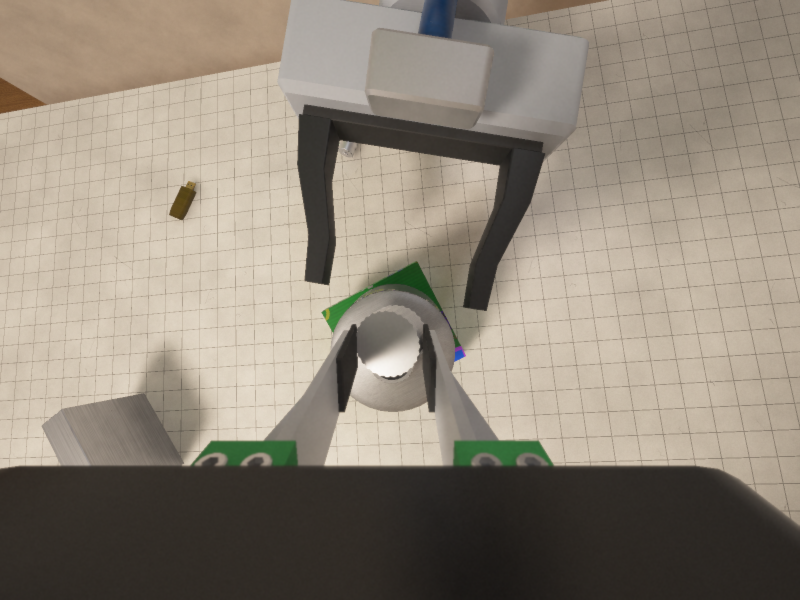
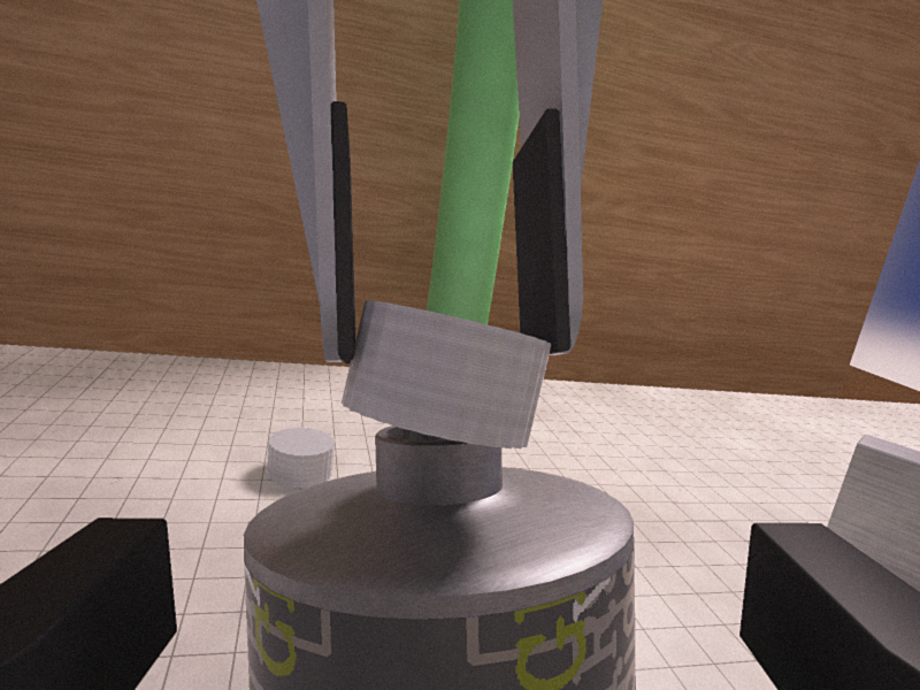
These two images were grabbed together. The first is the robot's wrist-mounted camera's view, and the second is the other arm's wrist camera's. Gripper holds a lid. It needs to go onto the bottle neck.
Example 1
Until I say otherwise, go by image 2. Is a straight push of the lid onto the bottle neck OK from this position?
No. Swing the lid's rear end 15° left and 2° towards the camera, pivoting on its leading end. Shift the lid 0.5 mm right and 15.5 mm away from the camera. Then push it straight on.

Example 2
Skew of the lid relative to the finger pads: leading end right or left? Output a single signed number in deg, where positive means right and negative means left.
-15

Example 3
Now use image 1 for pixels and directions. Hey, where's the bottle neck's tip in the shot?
(392, 362)

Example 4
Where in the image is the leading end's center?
(396, 335)

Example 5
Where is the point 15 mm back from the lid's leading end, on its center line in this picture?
(387, 343)

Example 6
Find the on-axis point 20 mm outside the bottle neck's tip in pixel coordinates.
(390, 376)

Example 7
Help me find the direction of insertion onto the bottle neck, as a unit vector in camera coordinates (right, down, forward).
[0.00, -0.13, 0.99]

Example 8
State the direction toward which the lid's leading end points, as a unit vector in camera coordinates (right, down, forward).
[0.25, -0.14, 0.96]

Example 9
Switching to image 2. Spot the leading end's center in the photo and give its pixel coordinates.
(435, 422)

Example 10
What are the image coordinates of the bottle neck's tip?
(438, 430)

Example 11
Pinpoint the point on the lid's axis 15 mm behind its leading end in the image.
(456, 333)

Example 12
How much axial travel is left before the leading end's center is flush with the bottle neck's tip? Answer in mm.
4.1 mm

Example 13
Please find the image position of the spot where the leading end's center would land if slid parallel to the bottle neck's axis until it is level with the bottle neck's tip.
(435, 447)

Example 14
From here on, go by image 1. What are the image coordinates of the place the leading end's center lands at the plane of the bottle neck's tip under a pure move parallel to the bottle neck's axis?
(396, 333)
